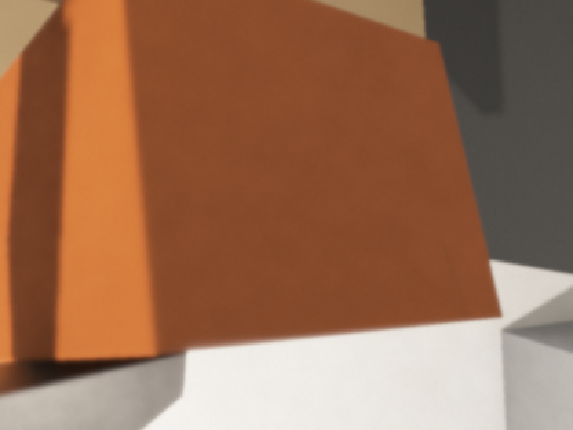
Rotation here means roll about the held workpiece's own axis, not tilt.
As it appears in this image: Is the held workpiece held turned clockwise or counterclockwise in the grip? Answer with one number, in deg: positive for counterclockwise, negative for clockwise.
17
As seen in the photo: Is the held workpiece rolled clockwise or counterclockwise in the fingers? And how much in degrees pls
17° counterclockwise
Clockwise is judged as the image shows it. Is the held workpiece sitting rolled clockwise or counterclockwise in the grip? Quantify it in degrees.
17° counterclockwise
